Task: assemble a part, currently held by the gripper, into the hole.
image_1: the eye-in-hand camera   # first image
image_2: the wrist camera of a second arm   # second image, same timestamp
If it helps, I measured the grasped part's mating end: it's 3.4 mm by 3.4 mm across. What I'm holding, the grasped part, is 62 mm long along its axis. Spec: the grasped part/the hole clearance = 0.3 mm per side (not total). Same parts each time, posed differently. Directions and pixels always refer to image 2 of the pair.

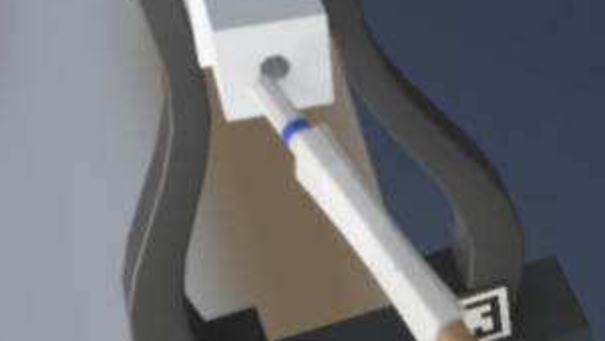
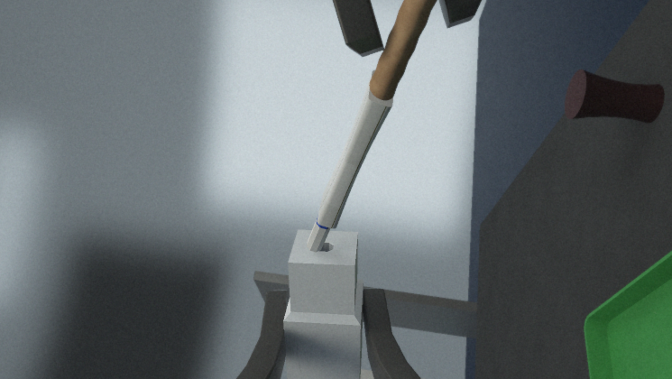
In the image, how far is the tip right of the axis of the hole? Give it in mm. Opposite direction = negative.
-2
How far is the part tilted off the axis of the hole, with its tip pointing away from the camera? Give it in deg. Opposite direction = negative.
19
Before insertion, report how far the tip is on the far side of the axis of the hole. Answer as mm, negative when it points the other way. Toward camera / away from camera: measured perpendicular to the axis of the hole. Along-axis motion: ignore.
-1
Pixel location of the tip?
(314, 246)
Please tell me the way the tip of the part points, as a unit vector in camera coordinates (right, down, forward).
[-0.29, 0.67, 0.68]

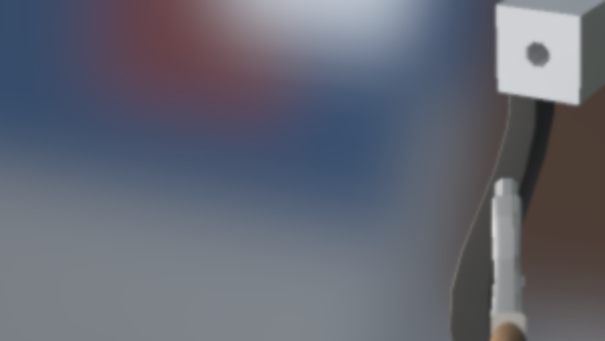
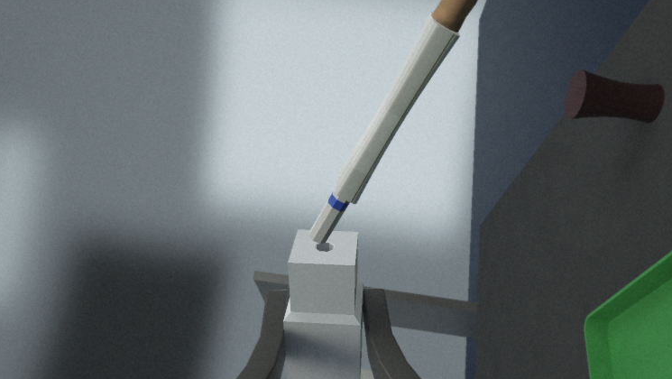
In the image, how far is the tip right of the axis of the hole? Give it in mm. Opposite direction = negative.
-1
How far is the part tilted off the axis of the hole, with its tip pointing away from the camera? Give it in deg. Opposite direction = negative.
6
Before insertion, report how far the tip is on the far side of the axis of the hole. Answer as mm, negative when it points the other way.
-18
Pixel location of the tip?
(317, 237)
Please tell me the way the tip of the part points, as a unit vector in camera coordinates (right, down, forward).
[-0.44, 0.76, 0.48]
